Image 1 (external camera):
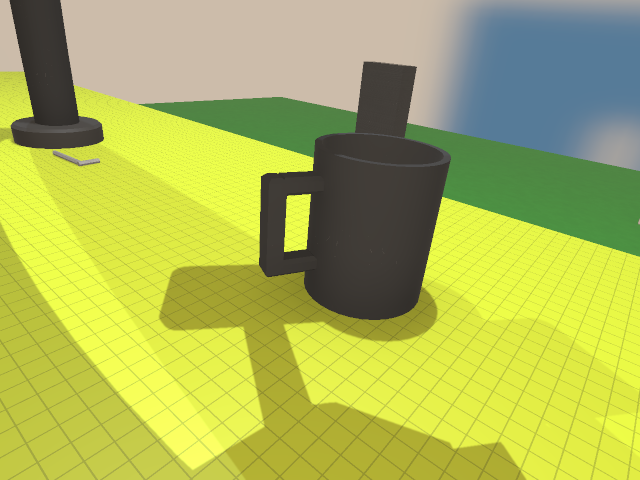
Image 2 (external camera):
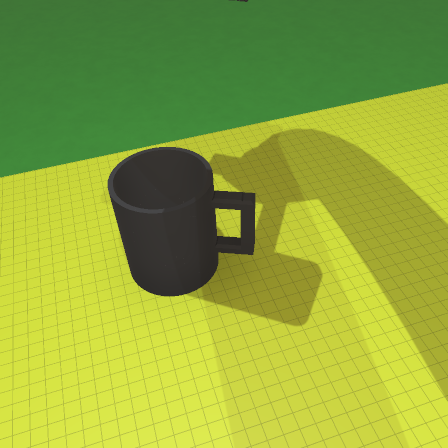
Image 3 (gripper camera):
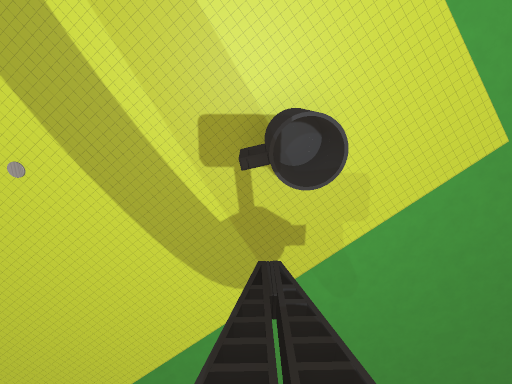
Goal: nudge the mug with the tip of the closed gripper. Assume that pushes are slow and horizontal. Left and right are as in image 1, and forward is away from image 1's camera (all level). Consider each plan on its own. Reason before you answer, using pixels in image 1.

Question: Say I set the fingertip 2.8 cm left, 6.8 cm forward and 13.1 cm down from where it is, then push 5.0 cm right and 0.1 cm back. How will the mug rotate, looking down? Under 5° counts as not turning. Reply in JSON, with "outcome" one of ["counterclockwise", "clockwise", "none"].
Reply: Center of mass: [359, 231]
Path: [269, 188] to [358, 196]
Looking along the push, its line passes 1.4 cm left of the center of mass.
Pushing on the left turns it clockwise.
Answer: {"outcome": "clockwise"}

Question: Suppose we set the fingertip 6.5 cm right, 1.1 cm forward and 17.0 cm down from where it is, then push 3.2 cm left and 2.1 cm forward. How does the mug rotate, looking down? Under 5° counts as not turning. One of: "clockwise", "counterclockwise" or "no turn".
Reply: Center of mass: [359, 231]
Path: [444, 315] to [374, 287]
Looking along the push, its line passes 1.3 cm left of the center of mass.
Pushing on the left turns it clockwise.
Answer: clockwise

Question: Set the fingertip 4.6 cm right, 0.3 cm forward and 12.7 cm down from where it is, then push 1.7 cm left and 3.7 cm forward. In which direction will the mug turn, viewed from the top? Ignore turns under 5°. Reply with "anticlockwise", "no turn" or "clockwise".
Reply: Center of mass: [359, 231]
Path: [428, 242] to [377, 207]
The line of the push goes through the center of mass.
That leaves almost no lever to turn it.
Answer: no turn
